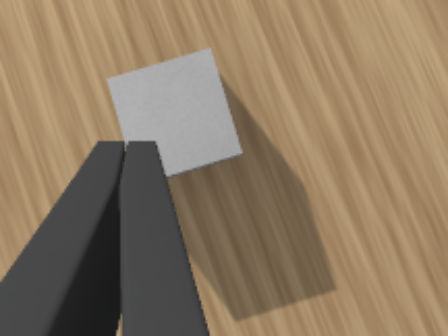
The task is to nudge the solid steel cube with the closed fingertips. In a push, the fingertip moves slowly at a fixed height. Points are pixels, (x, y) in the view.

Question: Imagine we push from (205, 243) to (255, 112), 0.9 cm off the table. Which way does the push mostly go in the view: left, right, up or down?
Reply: up

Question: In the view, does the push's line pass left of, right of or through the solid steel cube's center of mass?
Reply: Right of it

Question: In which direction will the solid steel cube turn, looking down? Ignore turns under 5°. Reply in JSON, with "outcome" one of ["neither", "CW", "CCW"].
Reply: {"outcome": "CCW"}
